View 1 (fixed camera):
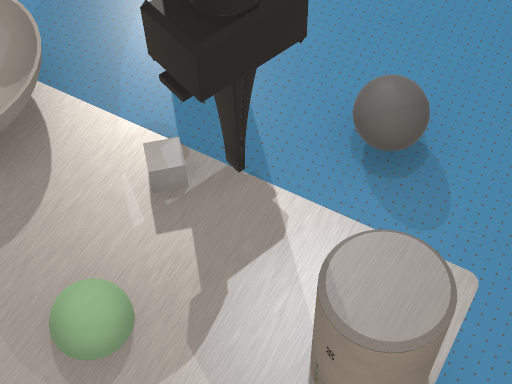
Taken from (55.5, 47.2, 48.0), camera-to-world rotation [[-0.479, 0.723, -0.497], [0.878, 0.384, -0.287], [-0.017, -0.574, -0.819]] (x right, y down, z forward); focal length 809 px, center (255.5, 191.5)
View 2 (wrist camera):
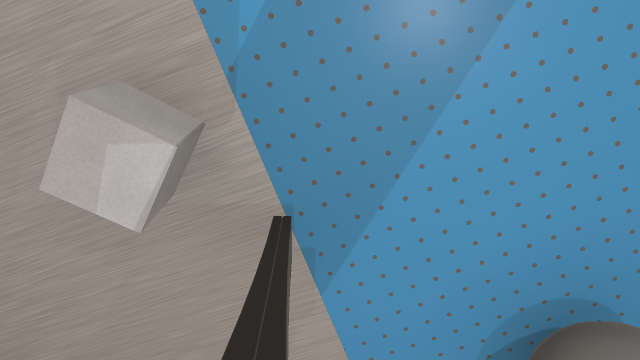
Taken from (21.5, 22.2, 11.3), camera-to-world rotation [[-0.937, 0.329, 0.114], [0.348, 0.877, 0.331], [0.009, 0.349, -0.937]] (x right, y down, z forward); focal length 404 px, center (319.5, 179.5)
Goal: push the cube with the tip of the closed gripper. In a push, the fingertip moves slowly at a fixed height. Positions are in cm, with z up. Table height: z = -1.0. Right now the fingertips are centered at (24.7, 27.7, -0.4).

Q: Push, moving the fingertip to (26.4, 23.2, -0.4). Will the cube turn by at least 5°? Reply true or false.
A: true

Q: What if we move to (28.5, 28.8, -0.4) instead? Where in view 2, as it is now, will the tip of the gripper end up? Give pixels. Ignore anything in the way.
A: (192, 298)

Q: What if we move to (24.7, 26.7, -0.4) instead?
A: (271, 210)

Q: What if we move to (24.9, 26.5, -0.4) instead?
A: (262, 205)
